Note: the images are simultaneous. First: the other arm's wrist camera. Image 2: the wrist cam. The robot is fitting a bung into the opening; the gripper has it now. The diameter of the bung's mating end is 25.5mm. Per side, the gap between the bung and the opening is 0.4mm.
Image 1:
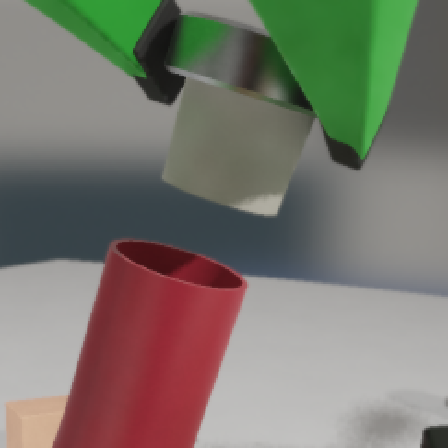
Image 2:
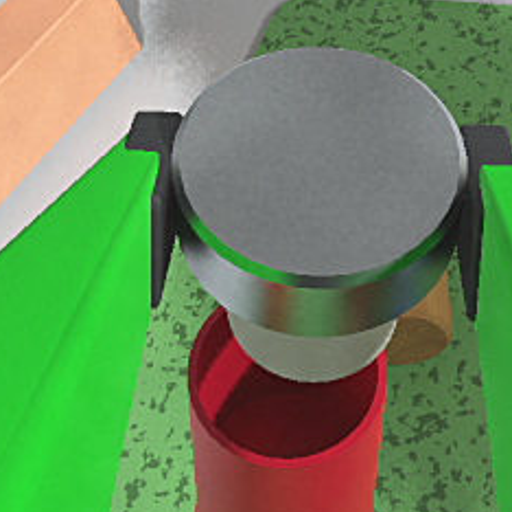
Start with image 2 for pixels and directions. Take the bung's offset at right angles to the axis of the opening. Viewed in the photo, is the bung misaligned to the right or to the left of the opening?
Right
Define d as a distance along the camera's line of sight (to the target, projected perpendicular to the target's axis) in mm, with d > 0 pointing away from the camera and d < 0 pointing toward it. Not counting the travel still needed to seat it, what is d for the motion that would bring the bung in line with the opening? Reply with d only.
-1.2
